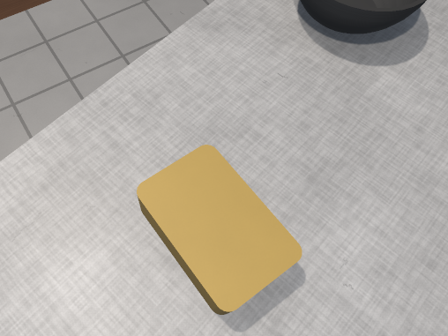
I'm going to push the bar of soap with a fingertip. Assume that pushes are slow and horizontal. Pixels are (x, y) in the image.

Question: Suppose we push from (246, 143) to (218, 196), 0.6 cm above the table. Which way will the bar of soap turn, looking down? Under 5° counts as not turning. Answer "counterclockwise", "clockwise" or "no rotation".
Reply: counterclockwise
